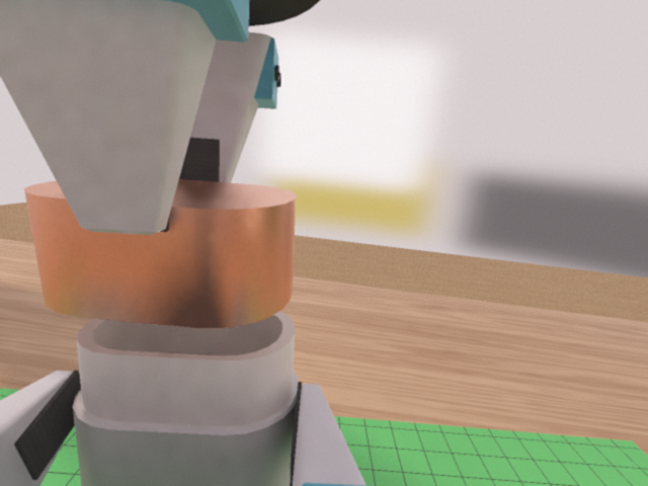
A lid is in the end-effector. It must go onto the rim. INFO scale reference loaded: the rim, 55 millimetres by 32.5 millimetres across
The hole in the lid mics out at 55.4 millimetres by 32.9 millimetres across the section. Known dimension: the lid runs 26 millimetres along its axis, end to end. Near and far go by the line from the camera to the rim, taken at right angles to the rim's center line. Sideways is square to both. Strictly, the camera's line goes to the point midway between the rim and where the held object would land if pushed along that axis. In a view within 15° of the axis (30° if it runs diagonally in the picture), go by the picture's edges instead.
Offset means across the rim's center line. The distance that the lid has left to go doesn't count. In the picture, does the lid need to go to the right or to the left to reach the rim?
It needs to go to the right.

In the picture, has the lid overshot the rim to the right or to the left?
It has overshot to the left.

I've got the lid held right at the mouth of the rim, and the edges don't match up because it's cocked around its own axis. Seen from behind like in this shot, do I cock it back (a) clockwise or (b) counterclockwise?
b

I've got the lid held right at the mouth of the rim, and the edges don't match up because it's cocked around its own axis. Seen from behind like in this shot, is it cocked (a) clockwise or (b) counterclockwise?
a

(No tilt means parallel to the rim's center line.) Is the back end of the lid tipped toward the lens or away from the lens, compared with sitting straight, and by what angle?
Toward the lens, 4°

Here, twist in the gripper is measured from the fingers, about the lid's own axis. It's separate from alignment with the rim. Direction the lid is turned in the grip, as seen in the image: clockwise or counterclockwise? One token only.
clockwise

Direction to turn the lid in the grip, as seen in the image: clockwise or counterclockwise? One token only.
counterclockwise
